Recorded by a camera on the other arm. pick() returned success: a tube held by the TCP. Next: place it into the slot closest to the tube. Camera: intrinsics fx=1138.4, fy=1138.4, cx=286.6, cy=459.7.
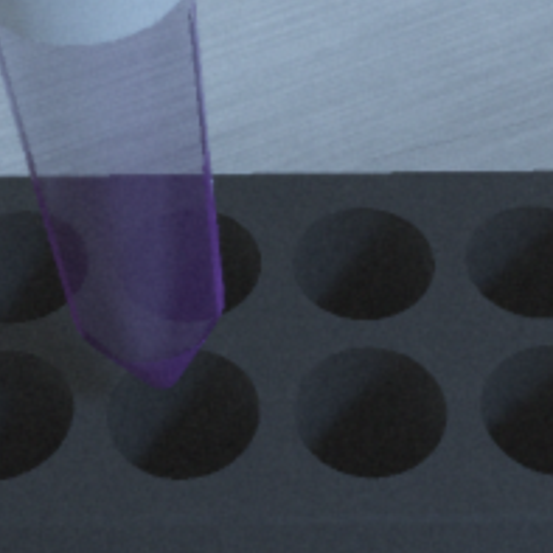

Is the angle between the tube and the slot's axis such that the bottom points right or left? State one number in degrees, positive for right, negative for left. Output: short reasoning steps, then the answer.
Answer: Bottom at (161, 374)
50 mm back along its center line: (95, 32)
If it were straight, that would be at (95, 32)
The difference has a component of 0.0 px right
At about 12.56 px/mm, that's 0.0 / 12.56 = 0.0 mm
Its top leans asin(0.0 / 50) = 0° that way
Answer: 0

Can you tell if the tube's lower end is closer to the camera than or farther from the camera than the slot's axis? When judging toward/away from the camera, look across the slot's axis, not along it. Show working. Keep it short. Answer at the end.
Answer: Bottom at (161, 374), slot at (183, 412)
Gap along the axis ≈ 11.0 mm
Pushed straight in, it lands at (171, 422)
Its miss has a component of 7.7 px closer to the camera
Scale that way ≈ 6.7 px/mm
Offset = 7.7 / 6.7 = 1.1 mm
Answer: Closer

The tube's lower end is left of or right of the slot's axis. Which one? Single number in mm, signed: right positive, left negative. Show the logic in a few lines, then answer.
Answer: Bottom at (161, 374), slot at (183, 412)
Gap along the axis ≈ 11.0 mm
Pushed straight in, it lands at (171, 422)
Its miss has a component of 14.1 px left
Scale that way ≈ 7.88 px/mm
Offset = 14.1 / 7.88 = 1.8 mm
Answer: -1.8

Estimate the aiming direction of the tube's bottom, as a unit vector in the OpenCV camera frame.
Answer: [0.01, 0.48, 0.88]

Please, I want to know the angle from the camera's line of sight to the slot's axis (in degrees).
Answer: 32°

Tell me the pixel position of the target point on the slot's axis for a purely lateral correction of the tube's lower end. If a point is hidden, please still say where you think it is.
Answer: (175, 364)

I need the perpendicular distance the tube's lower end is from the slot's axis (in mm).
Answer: 2.1 mm
